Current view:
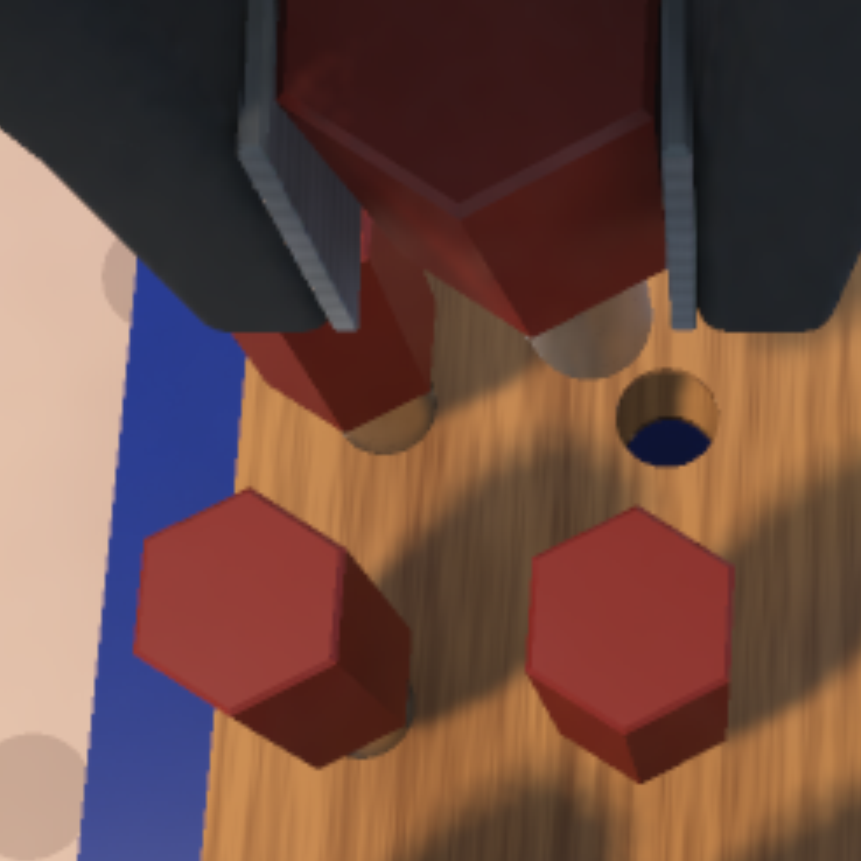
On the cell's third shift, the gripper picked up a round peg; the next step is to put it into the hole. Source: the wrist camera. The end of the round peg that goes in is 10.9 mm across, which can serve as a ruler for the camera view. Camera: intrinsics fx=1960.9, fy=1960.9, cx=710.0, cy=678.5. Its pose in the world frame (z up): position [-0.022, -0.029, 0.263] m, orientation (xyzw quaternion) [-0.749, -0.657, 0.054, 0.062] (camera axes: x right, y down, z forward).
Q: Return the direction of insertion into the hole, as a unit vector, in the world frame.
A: [0.00, 0.00, -1.00]
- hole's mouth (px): (667, 417)
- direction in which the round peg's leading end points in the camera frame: [0.00, -0.03, 1.00]
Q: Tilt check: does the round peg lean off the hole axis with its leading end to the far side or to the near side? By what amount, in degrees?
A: far side, 11°
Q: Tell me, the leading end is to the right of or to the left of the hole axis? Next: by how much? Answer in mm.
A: left, 6.3 mm
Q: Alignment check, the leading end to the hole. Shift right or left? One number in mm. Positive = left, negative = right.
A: -6.3
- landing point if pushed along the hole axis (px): (614, 459)
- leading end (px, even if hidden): (589, 318)
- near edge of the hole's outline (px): (673, 467)
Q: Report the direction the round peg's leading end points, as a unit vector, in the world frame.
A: [-0.19, 0.02, -0.98]
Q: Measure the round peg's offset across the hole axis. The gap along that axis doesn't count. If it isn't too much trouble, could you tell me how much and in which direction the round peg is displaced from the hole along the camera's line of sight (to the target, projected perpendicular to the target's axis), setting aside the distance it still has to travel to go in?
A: 3.9 mm toward the camera
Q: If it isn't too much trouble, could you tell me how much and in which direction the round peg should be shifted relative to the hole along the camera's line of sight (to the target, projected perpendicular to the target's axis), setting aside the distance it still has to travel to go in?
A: 3.9 mm away from the camera
